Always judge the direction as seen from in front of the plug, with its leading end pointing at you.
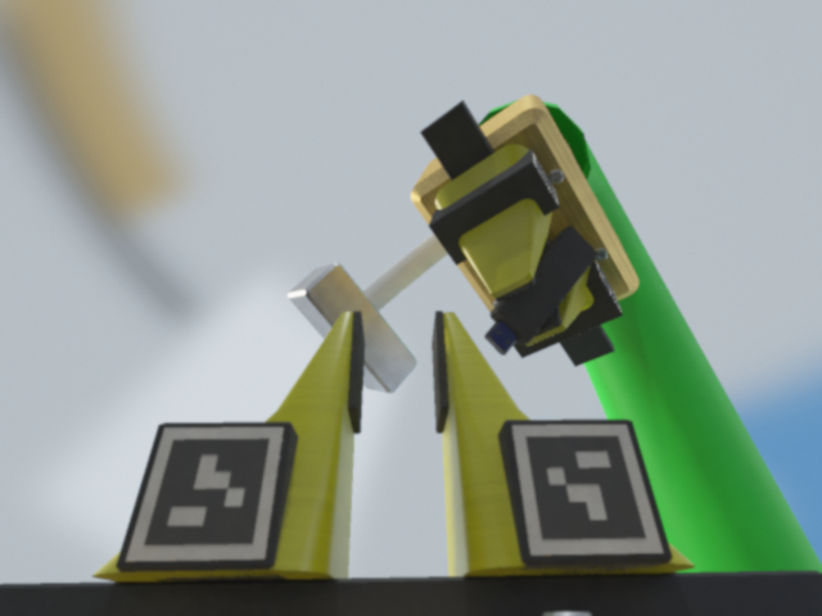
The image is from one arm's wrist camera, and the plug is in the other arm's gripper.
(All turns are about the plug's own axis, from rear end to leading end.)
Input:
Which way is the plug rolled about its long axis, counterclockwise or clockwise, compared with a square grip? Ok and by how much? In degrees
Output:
counterclockwise, 17 degrees
